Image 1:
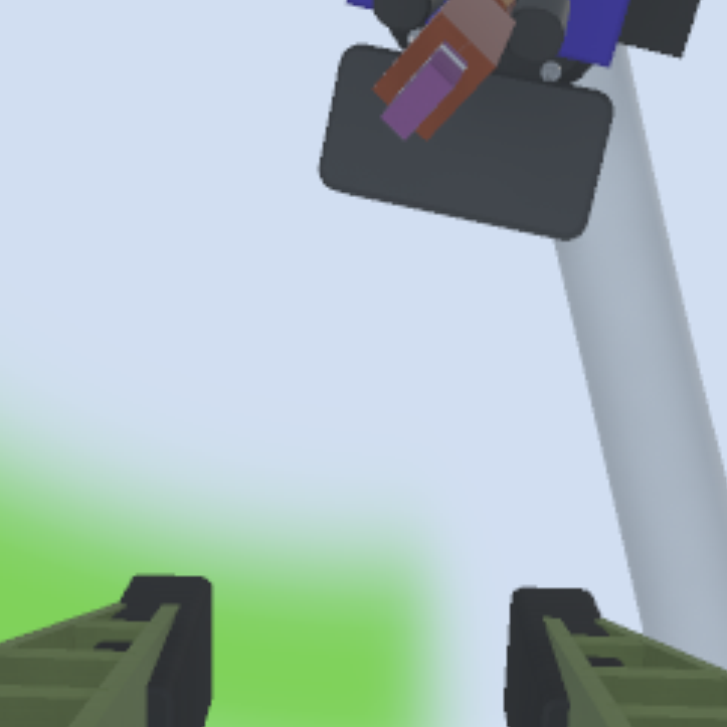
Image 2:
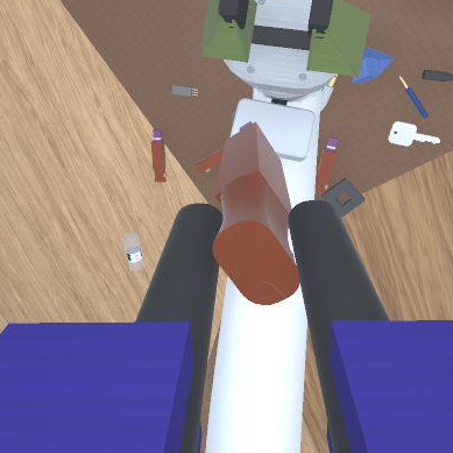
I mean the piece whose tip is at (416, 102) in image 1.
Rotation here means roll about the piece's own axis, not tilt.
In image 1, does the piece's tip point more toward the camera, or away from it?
toward
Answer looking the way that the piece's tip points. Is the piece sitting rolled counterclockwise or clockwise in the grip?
counterclockwise
